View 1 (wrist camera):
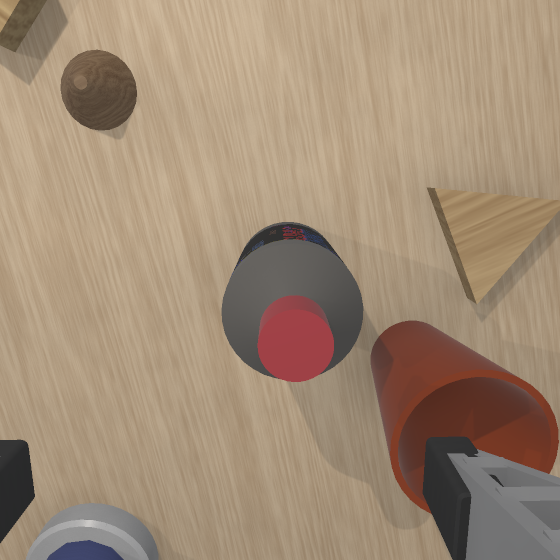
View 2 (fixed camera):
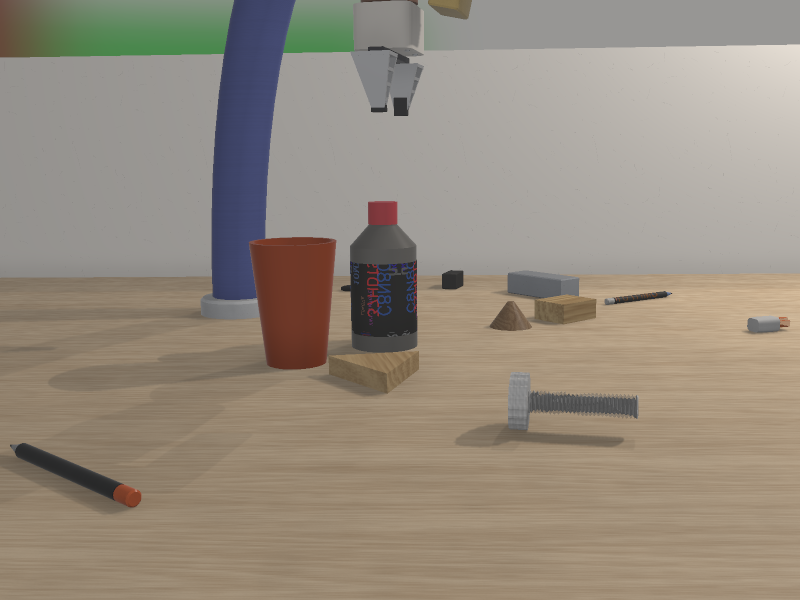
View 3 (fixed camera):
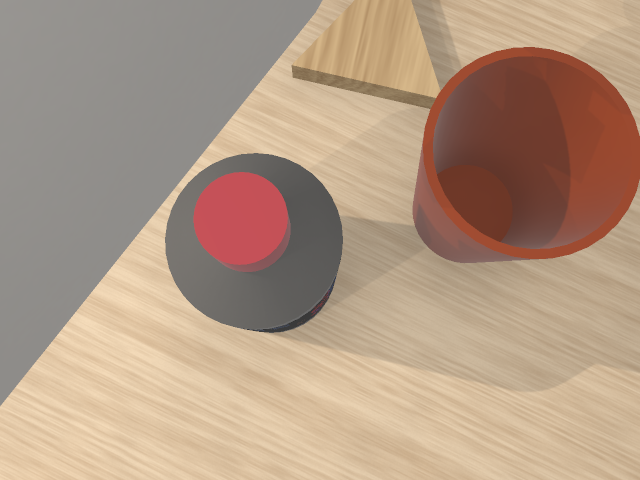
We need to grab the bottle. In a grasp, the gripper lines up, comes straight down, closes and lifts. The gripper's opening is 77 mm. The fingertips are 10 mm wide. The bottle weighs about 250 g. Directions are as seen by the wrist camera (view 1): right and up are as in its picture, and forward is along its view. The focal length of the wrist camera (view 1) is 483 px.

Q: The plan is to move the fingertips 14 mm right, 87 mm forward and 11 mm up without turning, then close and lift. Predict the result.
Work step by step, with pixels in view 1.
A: Open fingertips: [189, 349] and [393, 348]
Their height above the table: 133 mm
Way in: clear.
The fingers overlap it by 6 mm from their tips.
Width at the pads: 27 mm
Once gripped, the pads press on it head-on.
Weight: about 250 g
Center of mass: [290, 292], 3 mm horizontally from the middle of where it's gripped
The pads can hold that.
Answer: It's held firmly, and lifts cleanly.
